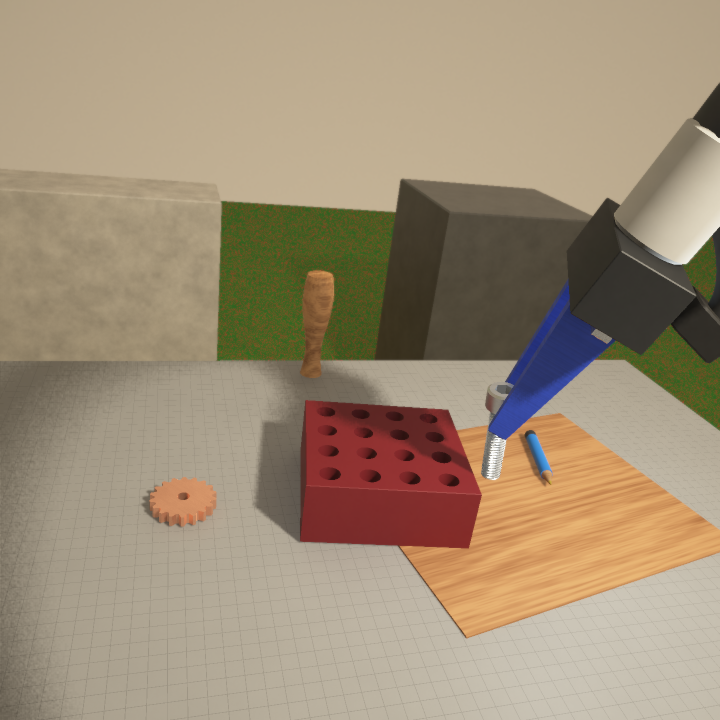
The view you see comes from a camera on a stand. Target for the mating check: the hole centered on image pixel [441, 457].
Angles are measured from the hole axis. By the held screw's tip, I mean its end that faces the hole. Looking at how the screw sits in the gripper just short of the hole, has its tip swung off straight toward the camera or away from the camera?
Its tip has swung 6° away from the camera.
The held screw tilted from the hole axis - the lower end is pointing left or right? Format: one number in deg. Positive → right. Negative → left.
4
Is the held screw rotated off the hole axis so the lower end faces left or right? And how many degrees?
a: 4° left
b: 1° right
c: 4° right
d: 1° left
c
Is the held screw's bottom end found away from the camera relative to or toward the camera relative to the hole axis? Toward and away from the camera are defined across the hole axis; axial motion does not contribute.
Toward
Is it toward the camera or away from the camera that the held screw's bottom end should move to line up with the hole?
Away
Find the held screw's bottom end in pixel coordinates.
[490, 474]
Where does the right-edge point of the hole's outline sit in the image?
[451, 459]
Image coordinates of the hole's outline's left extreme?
[431, 454]
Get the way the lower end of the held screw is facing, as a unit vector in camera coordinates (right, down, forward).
[-0.03, 0.86, 0.50]
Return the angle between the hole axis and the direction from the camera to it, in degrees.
58°
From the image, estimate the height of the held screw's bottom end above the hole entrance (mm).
2.7 mm
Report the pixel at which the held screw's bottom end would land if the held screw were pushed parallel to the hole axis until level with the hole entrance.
[489, 476]
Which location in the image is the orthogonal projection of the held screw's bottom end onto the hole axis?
[442, 454]
